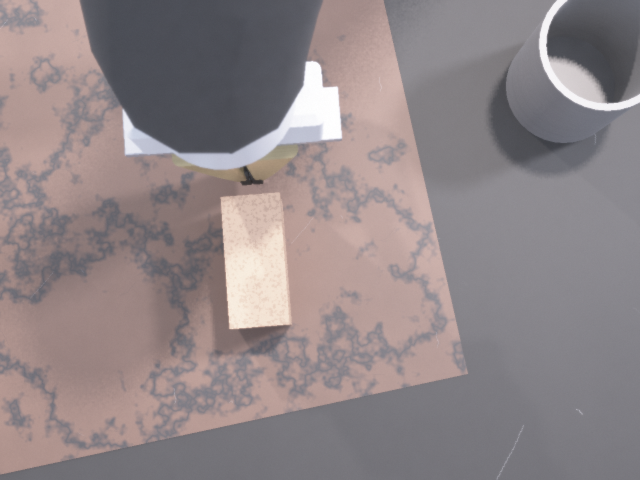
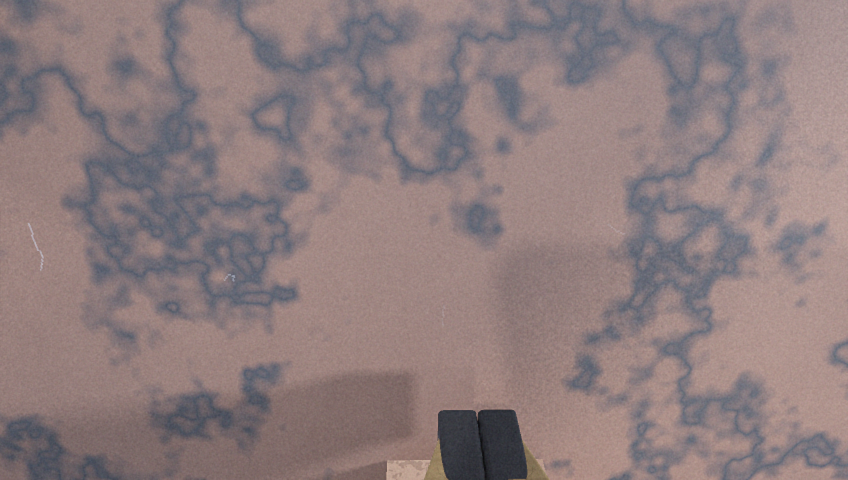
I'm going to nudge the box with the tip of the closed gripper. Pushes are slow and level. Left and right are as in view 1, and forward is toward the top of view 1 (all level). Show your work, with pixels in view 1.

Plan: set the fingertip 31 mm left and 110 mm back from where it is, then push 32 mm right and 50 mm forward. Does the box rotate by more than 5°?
Center of mass: [257, 263]
Path: [194, 364] to [252, 276]
Looking along the push, its line passes 1 mm right of the center of mass.
The fingertip meets that side 52° from head-on, so it slides along it, and the force ends up right of the center of mass.
That turns it counterclockwise.
Answer: Yes
